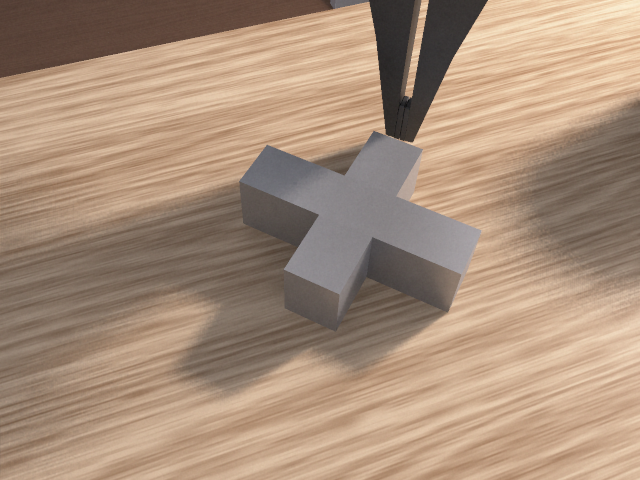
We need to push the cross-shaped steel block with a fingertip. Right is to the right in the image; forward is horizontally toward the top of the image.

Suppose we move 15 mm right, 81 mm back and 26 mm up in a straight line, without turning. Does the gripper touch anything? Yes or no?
Yes
